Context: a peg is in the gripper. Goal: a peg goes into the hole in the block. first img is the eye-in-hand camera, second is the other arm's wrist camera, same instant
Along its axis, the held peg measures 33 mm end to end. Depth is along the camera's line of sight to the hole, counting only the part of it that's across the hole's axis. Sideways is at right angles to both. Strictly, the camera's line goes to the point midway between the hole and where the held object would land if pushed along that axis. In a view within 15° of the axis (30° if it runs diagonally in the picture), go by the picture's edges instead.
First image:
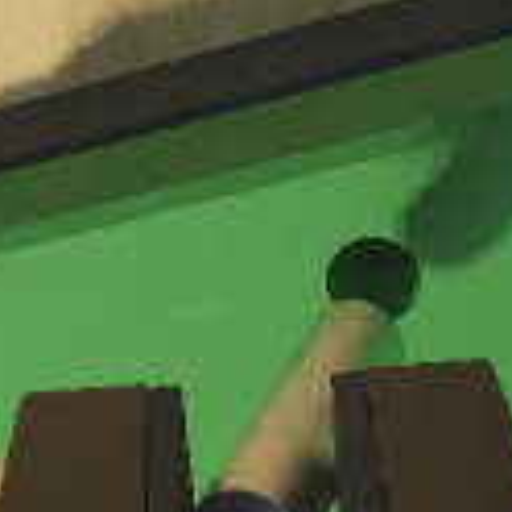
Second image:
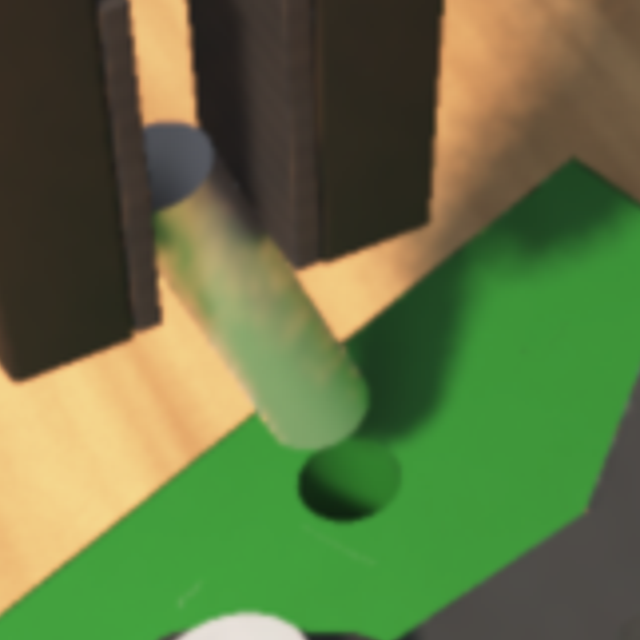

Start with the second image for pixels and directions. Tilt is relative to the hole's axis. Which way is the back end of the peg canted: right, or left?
It's canted left.

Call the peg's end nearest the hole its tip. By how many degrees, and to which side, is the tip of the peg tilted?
11° to the right

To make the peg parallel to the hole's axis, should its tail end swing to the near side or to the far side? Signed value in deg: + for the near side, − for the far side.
0

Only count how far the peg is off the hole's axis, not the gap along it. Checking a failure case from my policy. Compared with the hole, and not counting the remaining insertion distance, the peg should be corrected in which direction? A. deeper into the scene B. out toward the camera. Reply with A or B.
A

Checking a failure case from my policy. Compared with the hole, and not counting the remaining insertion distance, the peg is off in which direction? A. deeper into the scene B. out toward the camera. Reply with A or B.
B
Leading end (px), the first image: (356, 346)
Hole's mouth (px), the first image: (373, 281)
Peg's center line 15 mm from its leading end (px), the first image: (312, 424)
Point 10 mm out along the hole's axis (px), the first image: (367, 330)
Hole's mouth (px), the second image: (349, 480)
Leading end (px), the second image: (318, 406)
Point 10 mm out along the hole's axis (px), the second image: (329, 412)
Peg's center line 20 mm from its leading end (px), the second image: (225, 269)
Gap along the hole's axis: 12.1 mm
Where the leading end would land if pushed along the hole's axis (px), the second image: (343, 488)
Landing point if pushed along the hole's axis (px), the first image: (363, 286)

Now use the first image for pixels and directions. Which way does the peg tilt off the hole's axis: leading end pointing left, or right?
Right

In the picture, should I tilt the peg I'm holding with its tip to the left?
Yes
